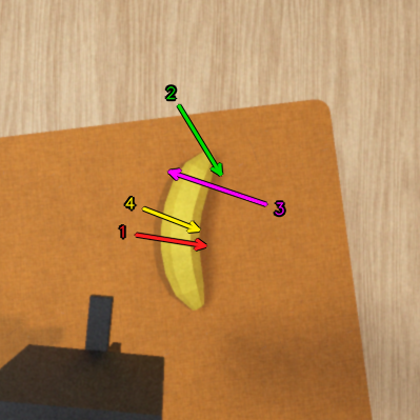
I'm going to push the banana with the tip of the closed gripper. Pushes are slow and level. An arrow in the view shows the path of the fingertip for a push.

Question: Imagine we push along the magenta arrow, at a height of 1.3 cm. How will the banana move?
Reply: It slides, and turns counterclockwise by about 30° (seen from above).

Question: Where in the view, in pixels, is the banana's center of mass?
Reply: (185, 228)

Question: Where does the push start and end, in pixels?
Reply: From (265, 204) to (170, 171)
